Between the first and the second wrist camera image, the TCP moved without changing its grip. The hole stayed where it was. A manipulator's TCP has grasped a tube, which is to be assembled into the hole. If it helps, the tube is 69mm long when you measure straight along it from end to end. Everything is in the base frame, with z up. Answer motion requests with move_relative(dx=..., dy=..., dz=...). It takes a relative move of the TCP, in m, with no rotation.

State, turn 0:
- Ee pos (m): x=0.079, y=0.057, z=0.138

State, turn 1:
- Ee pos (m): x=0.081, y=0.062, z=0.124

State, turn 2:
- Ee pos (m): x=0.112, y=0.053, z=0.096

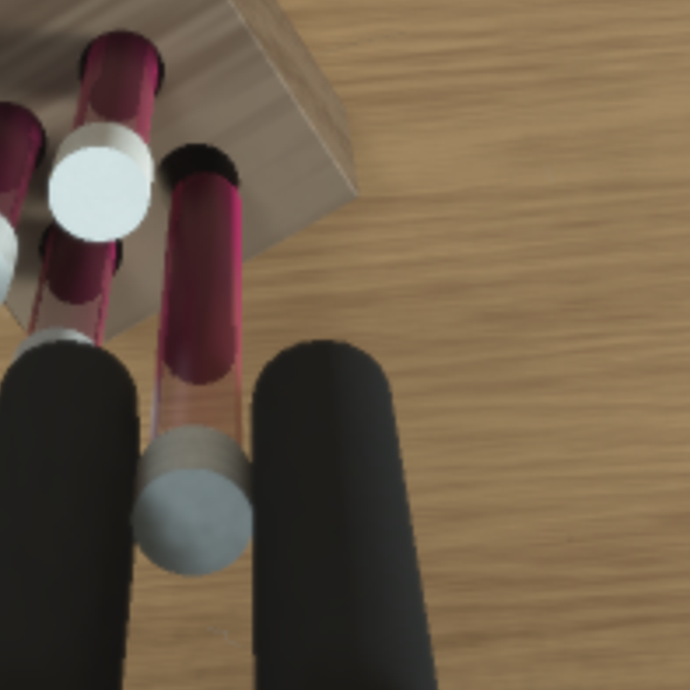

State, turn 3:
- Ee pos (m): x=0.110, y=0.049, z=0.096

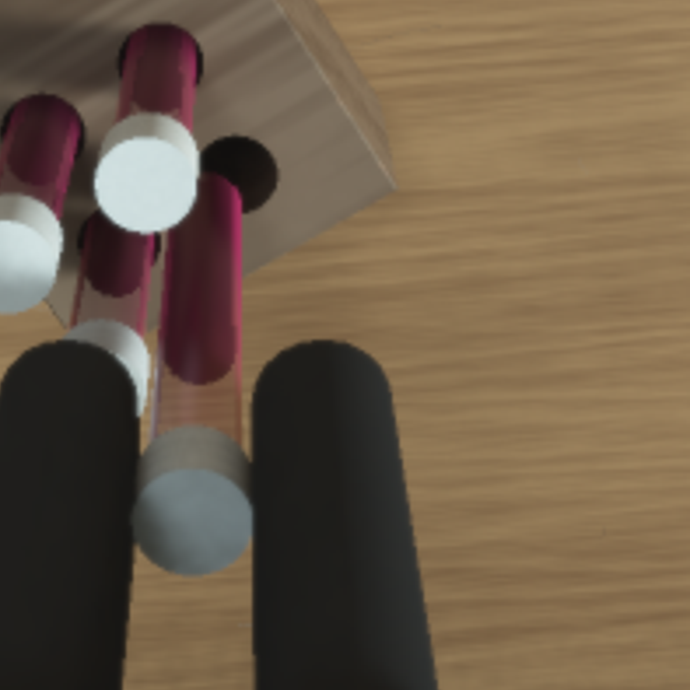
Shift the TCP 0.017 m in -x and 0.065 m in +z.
move_relative(dx=-0.017, dy=0.000, dz=0.065)
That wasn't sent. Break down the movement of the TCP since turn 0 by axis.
x=0.031, y=-0.008, z=-0.042
